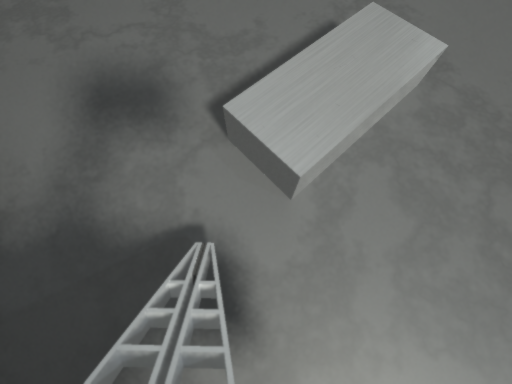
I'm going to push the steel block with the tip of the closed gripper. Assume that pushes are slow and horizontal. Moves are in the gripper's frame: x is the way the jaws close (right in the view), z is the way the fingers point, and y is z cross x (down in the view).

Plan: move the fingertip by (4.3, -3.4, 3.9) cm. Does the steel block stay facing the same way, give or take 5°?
Yes.
